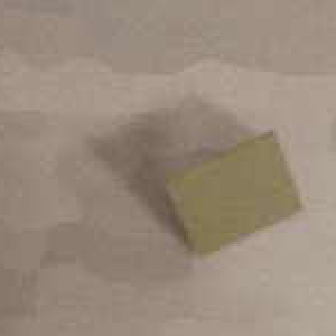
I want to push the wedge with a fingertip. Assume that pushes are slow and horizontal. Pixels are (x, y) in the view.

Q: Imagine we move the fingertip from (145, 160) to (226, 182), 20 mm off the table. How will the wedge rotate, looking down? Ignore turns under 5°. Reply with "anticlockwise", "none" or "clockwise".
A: anticlockwise
